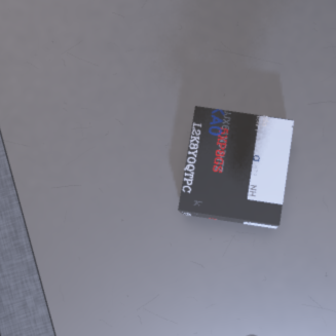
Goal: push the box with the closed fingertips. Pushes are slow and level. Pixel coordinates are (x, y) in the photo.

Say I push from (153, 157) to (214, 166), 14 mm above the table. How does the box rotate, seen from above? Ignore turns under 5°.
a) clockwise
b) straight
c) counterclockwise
b
